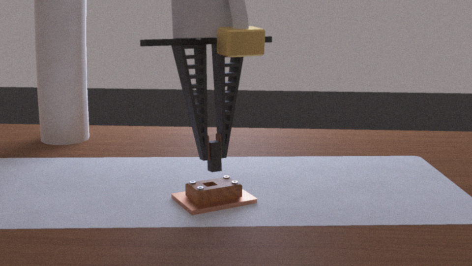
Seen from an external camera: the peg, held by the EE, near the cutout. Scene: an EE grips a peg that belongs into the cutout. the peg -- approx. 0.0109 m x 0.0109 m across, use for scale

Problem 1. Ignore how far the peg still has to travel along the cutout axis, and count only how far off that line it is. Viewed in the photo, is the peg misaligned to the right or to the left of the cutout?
Right

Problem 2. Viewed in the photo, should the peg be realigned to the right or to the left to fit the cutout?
Left

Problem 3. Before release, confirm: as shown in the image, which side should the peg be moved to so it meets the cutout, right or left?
Left
